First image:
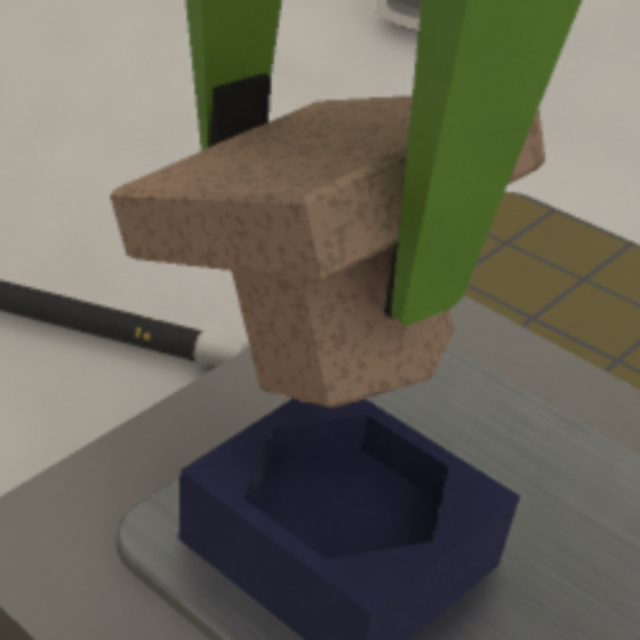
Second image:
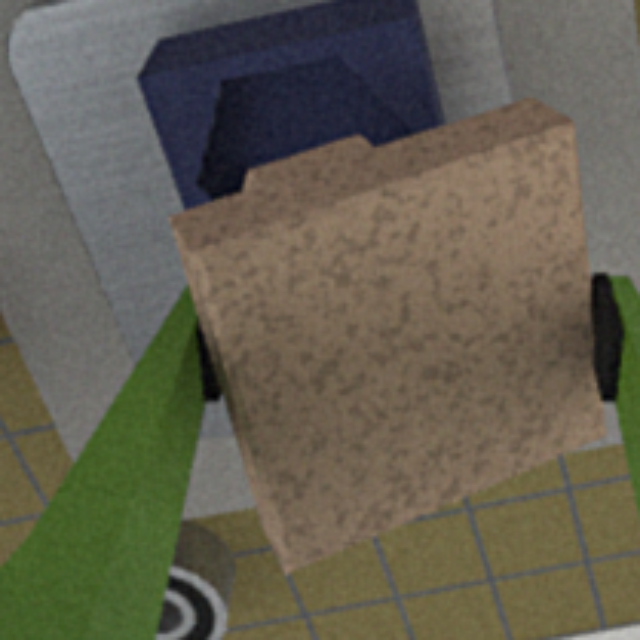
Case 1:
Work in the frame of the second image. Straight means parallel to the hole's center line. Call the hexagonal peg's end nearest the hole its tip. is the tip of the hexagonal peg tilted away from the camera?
yes
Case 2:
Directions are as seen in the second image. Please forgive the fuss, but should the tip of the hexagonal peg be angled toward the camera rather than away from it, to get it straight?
Yes
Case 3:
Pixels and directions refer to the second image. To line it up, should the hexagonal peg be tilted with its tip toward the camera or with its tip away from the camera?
Tilt it 9° with its tip toward the camera.
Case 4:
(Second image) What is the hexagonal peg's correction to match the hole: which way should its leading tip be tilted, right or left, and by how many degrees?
Right, 22 degrees
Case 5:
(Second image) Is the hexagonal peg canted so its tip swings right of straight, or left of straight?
Left
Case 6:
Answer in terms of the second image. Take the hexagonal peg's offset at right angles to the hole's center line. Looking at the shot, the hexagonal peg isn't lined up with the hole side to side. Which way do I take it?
Left
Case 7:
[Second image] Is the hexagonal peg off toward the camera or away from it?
away
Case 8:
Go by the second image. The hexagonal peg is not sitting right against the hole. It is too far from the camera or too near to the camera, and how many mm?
Too far from the camera, by 1 mm.
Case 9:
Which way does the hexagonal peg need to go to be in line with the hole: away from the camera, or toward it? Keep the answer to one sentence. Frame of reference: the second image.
It needs to go toward the camera.
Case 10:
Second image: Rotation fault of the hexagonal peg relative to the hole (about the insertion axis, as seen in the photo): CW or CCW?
CW
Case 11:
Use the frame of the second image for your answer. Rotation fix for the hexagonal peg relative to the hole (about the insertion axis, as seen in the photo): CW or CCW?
CCW
